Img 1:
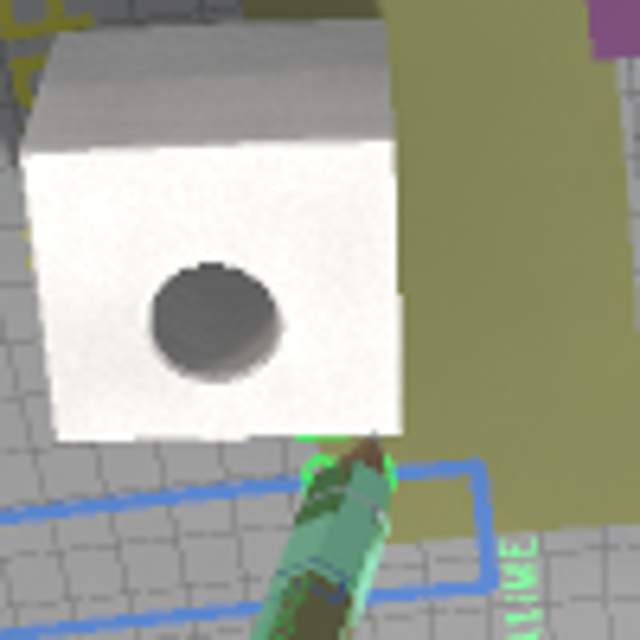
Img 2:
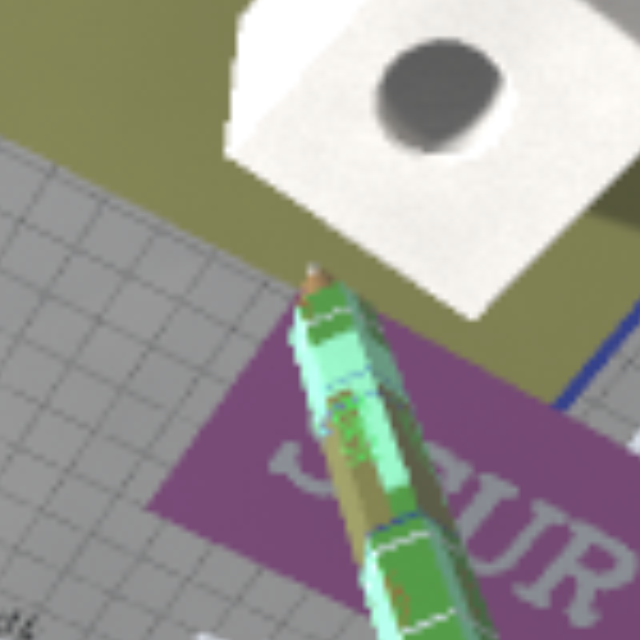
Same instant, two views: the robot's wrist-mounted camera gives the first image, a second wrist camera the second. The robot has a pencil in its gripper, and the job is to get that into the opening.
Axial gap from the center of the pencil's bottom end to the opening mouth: 19.5 mm
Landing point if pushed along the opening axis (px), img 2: [316, 187]
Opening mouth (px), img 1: [213, 322]
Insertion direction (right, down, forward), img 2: [-0.09, -0.70, 0.71]
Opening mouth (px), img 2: [444, 101]
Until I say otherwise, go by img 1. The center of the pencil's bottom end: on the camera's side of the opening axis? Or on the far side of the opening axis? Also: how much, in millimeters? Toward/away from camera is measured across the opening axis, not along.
Far side, 3.2 mm
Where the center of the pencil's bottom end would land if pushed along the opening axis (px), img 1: [372, 353]
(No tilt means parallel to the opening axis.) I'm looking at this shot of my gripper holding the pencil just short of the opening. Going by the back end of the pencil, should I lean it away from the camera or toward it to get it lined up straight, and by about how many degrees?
Away from the camera, 2°
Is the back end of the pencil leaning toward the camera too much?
Yes
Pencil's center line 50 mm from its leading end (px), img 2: [386, 485]
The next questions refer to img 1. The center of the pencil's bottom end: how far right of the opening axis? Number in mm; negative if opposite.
+18.5
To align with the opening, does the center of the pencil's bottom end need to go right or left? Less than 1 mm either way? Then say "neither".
Left
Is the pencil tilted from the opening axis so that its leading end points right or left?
Right
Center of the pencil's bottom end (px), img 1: [374, 436]
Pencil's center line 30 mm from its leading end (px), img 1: [325, 574]
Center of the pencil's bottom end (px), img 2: [314, 268]
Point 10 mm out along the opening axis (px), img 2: [447, 139]
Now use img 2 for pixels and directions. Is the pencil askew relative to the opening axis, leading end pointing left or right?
Left
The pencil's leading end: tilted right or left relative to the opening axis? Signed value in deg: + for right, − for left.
-8
